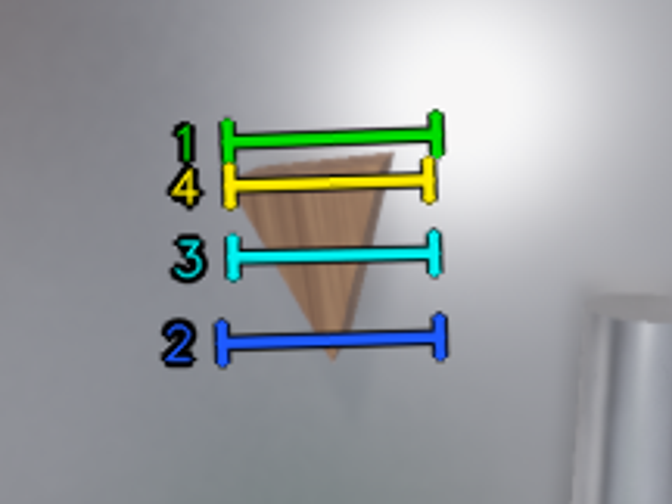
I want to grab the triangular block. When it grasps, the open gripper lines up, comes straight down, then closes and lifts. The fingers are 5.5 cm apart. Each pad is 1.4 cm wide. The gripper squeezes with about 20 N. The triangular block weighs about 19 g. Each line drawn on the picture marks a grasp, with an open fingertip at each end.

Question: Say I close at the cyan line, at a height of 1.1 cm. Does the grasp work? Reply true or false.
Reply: true
